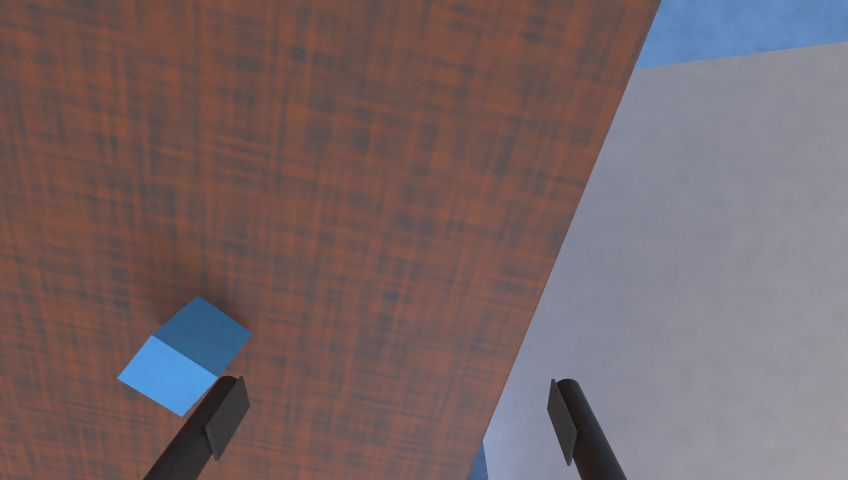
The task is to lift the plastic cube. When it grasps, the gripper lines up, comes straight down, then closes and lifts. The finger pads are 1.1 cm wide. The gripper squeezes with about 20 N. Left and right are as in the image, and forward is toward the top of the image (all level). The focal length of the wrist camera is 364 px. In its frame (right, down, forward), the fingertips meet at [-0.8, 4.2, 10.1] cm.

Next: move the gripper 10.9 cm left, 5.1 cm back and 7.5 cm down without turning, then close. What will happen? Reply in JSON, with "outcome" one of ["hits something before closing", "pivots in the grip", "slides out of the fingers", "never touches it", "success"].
{"outcome": "slides out of the fingers"}

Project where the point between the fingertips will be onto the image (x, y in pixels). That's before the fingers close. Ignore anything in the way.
[206, 356]

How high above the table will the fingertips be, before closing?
0.6 cm
